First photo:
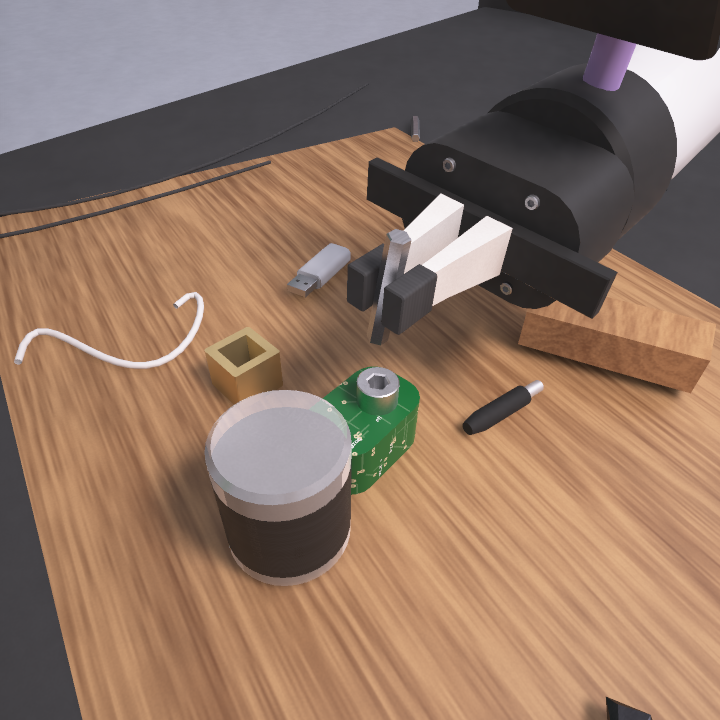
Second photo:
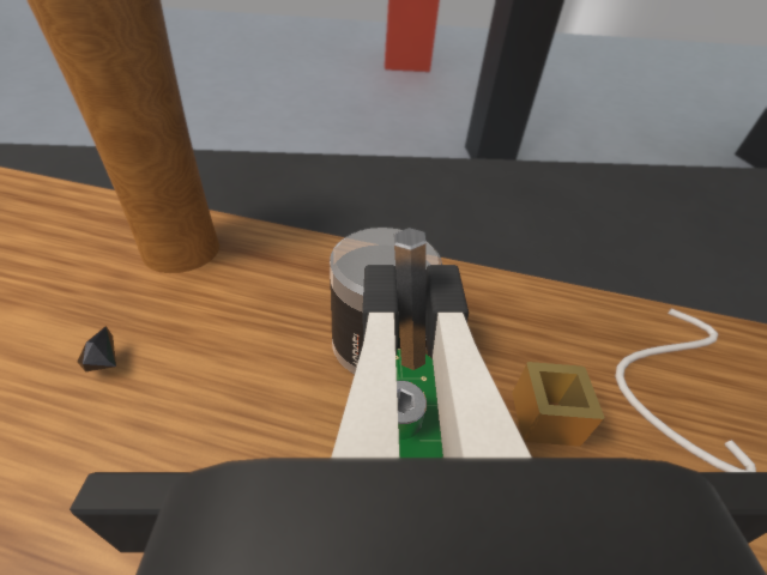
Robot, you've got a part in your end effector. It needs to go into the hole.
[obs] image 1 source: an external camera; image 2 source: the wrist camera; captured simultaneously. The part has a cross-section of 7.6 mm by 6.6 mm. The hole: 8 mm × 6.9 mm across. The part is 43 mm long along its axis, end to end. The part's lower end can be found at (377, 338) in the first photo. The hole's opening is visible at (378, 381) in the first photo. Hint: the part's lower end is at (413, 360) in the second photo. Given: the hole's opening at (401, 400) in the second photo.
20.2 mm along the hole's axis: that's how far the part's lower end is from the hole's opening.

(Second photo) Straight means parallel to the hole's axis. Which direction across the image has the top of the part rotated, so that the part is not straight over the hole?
Left
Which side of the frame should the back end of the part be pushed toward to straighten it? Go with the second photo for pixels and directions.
Right
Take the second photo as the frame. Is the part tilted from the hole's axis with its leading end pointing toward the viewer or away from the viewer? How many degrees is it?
2.6° away
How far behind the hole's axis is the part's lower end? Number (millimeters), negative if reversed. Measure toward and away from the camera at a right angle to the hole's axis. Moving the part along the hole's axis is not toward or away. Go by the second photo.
1
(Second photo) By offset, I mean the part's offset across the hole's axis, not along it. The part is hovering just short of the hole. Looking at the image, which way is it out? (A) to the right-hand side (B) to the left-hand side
A
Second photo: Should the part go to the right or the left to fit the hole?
It should go to the left.
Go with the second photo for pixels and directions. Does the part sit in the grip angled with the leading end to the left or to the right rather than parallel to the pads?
Right
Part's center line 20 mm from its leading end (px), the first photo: (386, 294)
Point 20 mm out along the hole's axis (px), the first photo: (380, 340)
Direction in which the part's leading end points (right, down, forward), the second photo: [0.07, 0.71, 0.70]
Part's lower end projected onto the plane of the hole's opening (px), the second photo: (405, 399)
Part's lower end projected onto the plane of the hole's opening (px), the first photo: (375, 380)
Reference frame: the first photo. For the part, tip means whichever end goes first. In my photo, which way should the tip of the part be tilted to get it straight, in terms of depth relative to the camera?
Toward the camera
